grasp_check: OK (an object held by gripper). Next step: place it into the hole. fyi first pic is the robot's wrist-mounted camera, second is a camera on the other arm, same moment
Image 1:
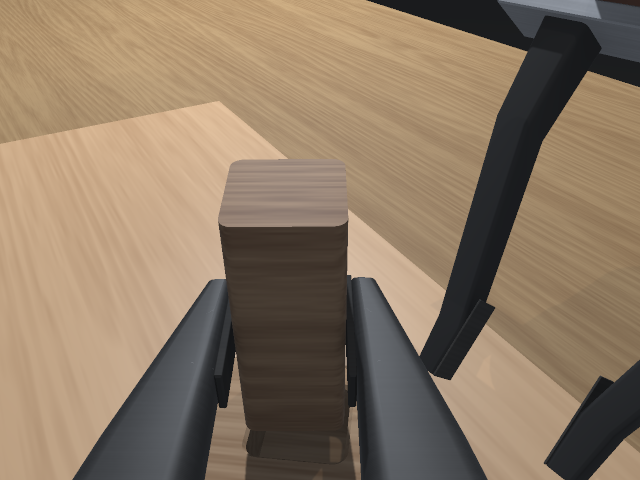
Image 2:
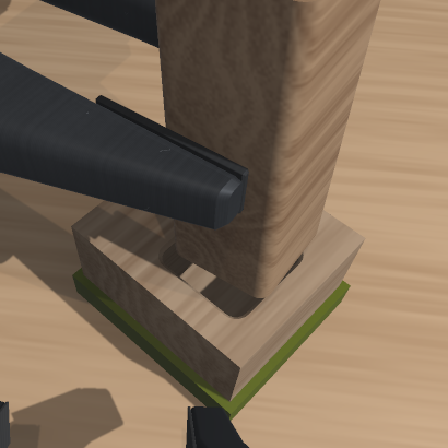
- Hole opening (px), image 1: (300,418)
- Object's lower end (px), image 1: (296,390)
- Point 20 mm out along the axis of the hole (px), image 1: (298,363)
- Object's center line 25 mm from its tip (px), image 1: (292,324)
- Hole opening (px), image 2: (230,254)
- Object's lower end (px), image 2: (246,238)
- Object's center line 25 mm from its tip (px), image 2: (254,156)
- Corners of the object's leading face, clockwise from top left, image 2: (231,183), (321,227), (263,302), (170,250)
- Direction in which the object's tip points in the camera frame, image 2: [0.07, 0.49, 0.87]
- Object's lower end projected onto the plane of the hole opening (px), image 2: (242,257)
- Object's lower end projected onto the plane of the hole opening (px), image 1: (297,410)
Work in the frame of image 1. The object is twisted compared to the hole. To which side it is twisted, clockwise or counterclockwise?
Counterclockwise
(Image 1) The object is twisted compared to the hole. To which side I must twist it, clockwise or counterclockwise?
Clockwise
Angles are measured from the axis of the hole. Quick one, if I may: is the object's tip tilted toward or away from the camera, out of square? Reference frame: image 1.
Away
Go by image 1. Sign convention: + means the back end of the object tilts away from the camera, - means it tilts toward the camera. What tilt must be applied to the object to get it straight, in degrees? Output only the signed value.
+5
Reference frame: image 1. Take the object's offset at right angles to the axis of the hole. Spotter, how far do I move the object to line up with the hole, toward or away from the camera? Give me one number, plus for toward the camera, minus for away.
+3 mm
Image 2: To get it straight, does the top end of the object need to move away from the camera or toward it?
Toward
